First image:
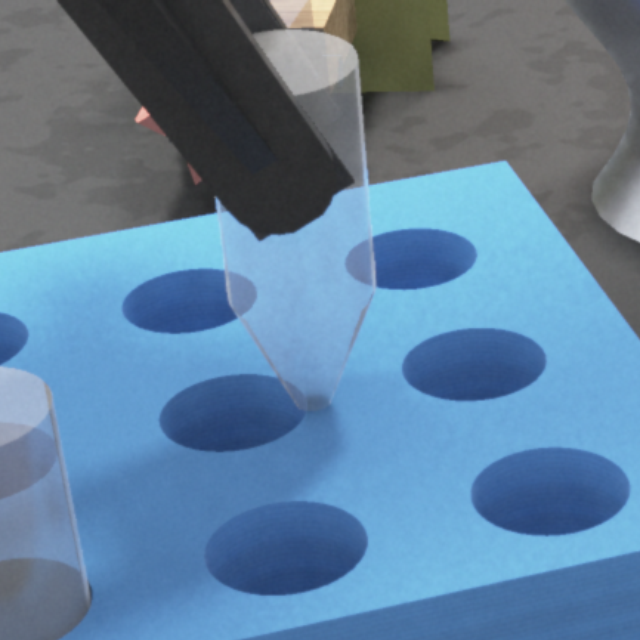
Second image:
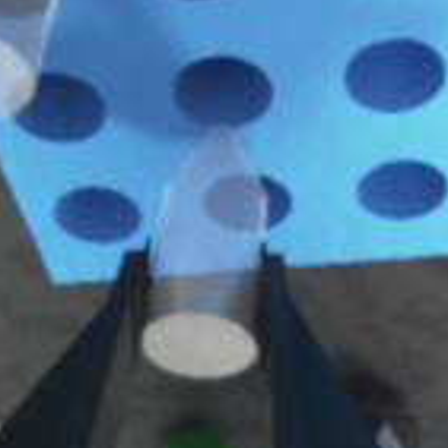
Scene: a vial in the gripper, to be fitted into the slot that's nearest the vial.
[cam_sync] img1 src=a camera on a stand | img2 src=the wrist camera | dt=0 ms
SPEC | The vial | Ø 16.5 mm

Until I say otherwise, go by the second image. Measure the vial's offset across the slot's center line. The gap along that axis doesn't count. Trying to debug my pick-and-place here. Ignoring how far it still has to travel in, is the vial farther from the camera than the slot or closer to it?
Farther

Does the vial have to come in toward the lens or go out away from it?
in

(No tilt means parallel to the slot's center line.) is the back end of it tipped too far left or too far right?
left

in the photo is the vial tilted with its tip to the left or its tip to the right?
right

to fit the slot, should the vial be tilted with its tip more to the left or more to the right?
left
